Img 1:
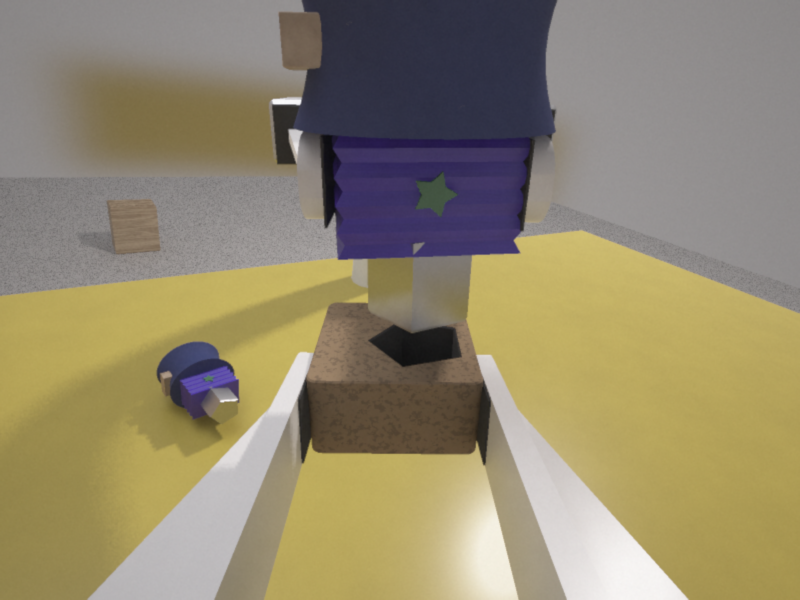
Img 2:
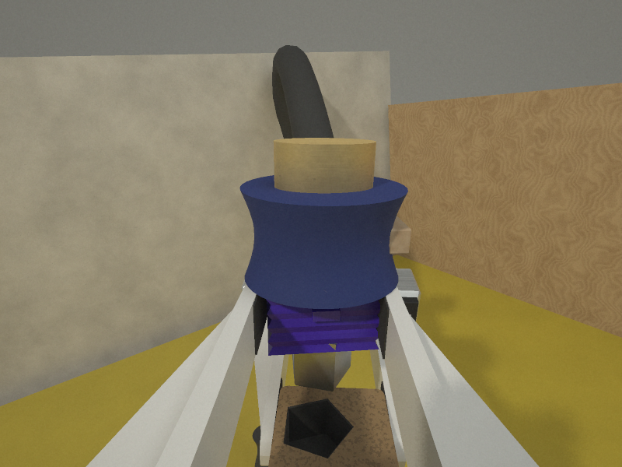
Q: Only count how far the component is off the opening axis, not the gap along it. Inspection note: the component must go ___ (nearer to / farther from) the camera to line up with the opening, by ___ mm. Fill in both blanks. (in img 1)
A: Farther from, 12.4 mm
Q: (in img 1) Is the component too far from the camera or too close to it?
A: Too close to the camera, by 12.4 mm.
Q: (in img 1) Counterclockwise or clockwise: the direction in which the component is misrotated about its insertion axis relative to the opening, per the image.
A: counterclockwise
